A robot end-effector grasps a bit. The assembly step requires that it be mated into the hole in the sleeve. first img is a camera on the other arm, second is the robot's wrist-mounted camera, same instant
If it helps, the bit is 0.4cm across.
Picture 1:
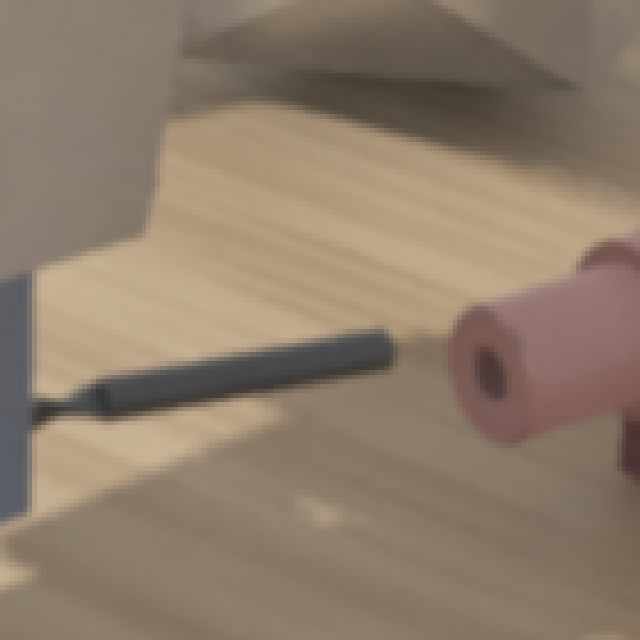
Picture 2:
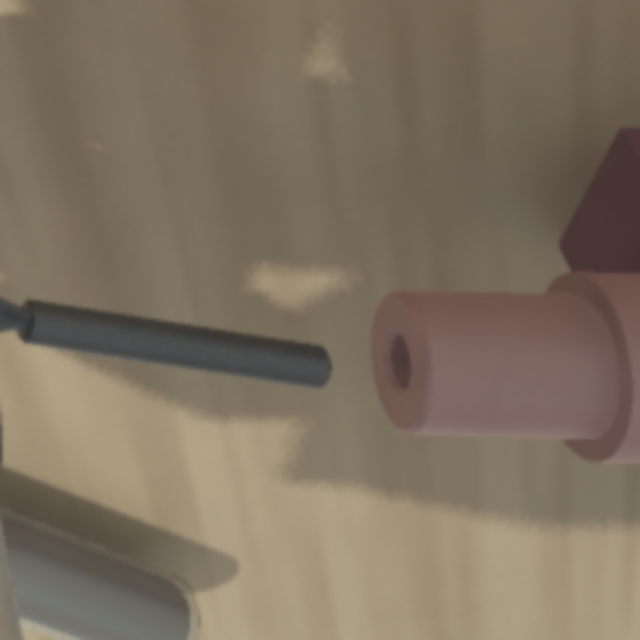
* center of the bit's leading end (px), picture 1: (388, 348)
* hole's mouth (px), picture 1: (488, 377)
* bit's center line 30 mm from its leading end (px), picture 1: (76, 405)
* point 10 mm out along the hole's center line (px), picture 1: (401, 405)
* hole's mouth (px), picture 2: (397, 361)
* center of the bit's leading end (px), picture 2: (322, 367)
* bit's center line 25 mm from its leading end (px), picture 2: (56, 325)
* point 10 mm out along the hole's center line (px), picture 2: (287, 358)
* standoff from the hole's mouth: 8.8 mm
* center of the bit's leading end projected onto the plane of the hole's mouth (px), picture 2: (421, 370)
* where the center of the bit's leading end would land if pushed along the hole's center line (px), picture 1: (465, 324)

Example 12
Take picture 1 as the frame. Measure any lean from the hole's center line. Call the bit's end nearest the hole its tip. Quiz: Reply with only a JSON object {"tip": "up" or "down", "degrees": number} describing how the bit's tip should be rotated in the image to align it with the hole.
{"tip": "up", "degrees": 7}

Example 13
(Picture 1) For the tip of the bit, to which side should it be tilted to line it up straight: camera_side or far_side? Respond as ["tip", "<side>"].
["tip", "far_side"]

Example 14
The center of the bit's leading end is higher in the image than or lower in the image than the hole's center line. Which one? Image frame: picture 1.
higher

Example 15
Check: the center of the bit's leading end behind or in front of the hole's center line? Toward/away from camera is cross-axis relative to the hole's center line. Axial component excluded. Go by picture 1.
behind

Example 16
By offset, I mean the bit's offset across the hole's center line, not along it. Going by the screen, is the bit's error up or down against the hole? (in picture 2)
The error is down on the screen.

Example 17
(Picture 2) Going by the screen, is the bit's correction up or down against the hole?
The correction is up on the screen.

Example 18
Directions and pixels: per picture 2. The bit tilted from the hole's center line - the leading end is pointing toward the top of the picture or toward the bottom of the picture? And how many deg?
down, 7°
